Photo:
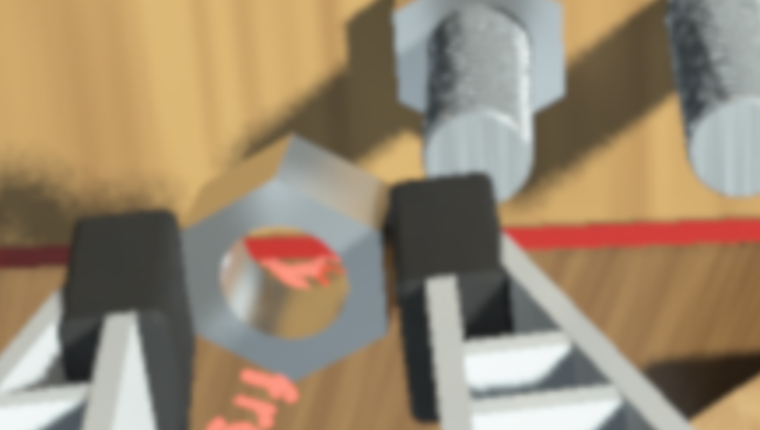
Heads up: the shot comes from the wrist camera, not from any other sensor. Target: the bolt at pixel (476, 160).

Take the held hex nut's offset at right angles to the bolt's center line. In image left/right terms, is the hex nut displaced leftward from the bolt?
Yes

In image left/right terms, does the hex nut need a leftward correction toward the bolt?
No

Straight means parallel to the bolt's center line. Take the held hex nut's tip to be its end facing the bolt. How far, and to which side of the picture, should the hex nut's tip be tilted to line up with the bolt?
5° to the left
